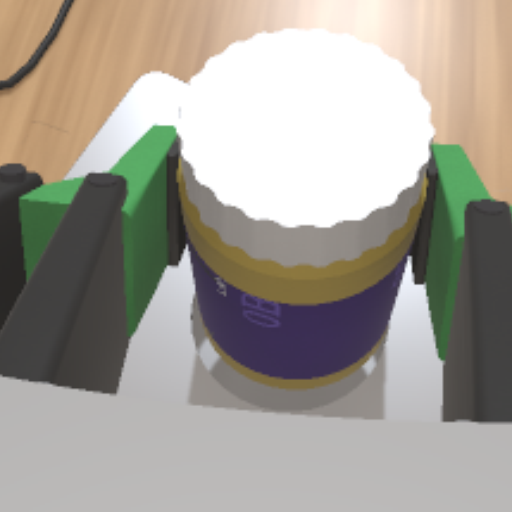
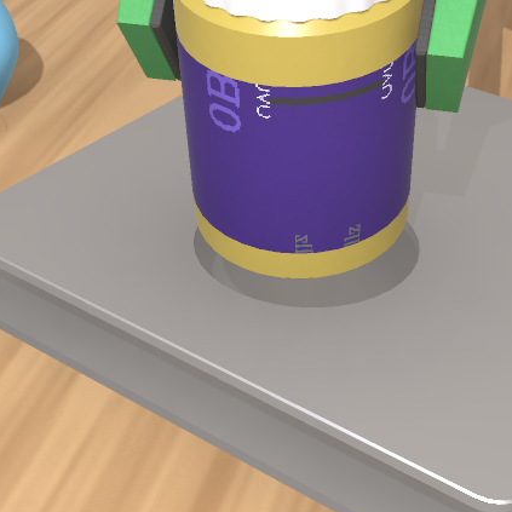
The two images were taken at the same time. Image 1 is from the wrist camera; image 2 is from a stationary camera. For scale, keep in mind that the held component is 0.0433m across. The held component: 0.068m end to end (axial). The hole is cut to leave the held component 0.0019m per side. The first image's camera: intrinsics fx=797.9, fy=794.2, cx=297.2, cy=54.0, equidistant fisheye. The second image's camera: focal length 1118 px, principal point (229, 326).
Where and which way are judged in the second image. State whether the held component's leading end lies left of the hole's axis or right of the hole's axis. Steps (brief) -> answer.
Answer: Lower end at (301, 212), hole at (306, 241)
Gap along the axis ≈ 7.1 mm
Pushed straight in, it lands at (299, 241)
Its miss has a component of 6.2 px left
Scale that way ≈ 4.79 px/mm
Offset = 6.2 / 4.79 = 1.3 mm
Final answer: left
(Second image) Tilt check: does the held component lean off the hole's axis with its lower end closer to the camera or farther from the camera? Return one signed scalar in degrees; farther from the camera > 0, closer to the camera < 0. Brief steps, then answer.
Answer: If it were straight, the held component would be seen about 59° from end-on
It's seen about 50° from end-on
Its top leans 59 - 50 = 9° closer to the camera, so its lower end points farther from the camera
Final answer: +9
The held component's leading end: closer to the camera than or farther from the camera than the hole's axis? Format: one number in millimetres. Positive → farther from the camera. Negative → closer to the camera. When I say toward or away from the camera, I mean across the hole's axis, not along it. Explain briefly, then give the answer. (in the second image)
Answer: The second image: lower end at (301, 212), hole at (306, 241)
The first image: lower end at (295, 305), hole at (290, 314)
Let g be the gap along the axis, d the offset away from the second image's camera, and s the offset to the right in the second image
s ≈ -1.3 mm
In the second image it looks 5.8 mm out along the axis: 0.84 g + 0.54 d = 5.8
In the first image it looks 2.2 mm out along the axis: 0.27 g - 0.96 d - 0.03 s = 2.2
Solving: g = 7.1 mm, d = -0.3 mm
Final answer: -0.3
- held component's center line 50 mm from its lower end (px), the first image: (302, 183)
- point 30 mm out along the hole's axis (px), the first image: (287, 275)
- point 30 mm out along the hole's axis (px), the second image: (312, 110)
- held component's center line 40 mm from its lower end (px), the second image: (298, 41)
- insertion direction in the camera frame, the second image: [0.00, 0.80, 0.60]
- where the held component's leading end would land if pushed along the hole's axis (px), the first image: (295, 313)
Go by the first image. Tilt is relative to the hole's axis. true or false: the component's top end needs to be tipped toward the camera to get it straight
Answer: true
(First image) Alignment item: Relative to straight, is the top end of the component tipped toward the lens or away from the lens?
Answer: The top end is tipped 9° away from the lens.
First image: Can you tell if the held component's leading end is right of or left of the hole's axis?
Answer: right
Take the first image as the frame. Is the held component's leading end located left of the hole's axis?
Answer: no
